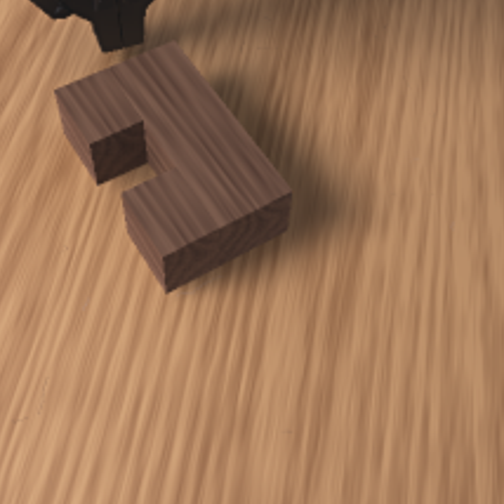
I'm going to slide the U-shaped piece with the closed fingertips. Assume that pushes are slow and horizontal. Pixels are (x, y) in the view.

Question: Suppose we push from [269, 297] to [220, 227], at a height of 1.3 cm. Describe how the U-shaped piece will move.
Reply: It slides along with almost no turn.
